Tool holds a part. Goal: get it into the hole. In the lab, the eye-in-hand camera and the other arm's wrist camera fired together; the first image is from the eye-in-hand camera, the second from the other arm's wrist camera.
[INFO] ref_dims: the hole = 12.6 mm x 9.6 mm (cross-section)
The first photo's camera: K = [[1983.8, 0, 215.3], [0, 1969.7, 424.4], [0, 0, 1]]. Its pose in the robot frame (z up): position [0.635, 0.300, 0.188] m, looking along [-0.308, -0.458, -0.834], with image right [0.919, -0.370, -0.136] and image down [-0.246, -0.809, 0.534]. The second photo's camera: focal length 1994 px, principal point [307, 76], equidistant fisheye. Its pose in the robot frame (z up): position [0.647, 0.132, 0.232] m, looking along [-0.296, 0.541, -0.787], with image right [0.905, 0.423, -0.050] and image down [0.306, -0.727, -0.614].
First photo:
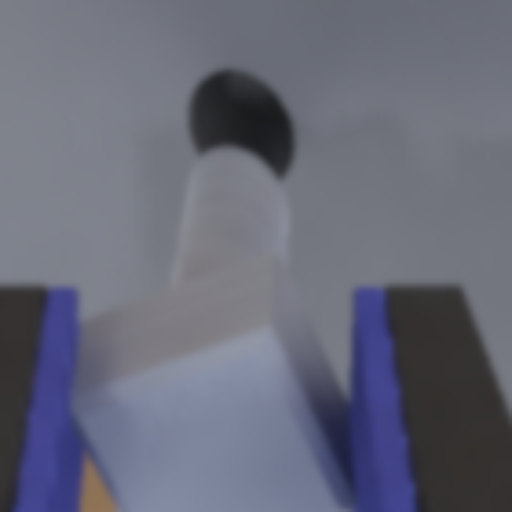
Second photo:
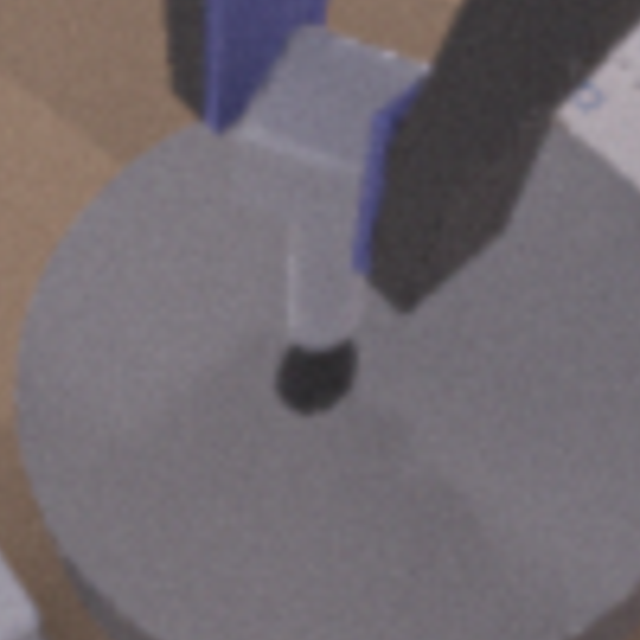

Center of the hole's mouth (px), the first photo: [241, 131]
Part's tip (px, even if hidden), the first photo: [239, 200]
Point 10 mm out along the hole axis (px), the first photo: [227, 177]
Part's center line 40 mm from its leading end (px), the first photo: [211, 440]
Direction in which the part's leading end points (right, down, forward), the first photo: [0.06, -0.51, 0.86]
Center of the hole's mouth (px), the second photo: [317, 371]
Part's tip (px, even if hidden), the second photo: [324, 312]
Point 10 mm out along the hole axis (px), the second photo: [313, 329]
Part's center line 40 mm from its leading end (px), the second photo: [338, 114]
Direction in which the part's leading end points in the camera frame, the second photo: [-0.03, 0.59, 0.81]
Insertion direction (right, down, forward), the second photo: [0.05, 0.61, 0.79]
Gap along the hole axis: 16 mm
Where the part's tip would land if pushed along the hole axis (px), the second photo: [329, 377]
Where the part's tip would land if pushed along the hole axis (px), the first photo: [260, 127]
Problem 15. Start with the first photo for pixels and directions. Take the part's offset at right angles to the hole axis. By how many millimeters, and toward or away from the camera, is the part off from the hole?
1 mm toward the camera.
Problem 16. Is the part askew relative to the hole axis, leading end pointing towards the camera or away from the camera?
Away
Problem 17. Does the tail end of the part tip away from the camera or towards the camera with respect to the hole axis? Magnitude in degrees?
Towards, 3 degrees
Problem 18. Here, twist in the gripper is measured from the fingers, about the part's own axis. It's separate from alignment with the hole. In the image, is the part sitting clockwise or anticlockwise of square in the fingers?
anticlockwise
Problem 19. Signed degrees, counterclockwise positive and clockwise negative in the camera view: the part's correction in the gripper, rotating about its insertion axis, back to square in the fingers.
-24°
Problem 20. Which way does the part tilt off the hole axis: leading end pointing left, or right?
Left
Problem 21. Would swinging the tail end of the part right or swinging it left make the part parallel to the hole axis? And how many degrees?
Left, 4 degrees
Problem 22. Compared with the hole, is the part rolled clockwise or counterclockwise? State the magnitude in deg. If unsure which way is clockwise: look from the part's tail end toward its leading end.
Counterclockwise, 2 degrees
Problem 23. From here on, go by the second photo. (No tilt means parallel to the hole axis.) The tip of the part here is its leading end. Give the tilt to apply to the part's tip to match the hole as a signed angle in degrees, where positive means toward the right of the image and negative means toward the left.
+4°
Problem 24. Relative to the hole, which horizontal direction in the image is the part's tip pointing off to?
Left
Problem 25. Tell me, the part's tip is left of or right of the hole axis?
Right
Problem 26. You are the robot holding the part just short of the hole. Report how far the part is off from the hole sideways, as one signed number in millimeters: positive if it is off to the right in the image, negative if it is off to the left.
+1 mm
